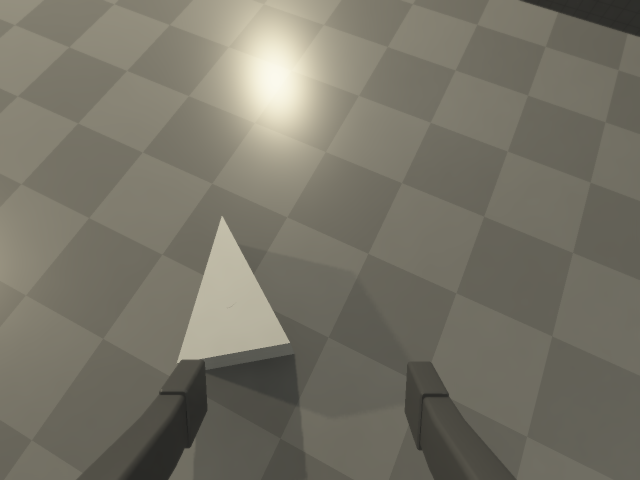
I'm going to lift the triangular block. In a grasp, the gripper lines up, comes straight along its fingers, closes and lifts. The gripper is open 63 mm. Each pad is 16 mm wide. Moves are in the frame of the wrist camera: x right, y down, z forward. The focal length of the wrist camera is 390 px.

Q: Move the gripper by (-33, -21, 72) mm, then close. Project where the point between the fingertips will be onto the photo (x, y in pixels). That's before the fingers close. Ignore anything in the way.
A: (245, 290)

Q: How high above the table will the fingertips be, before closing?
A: 13 mm

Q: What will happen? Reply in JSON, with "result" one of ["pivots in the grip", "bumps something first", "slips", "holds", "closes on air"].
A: {"result": "holds"}
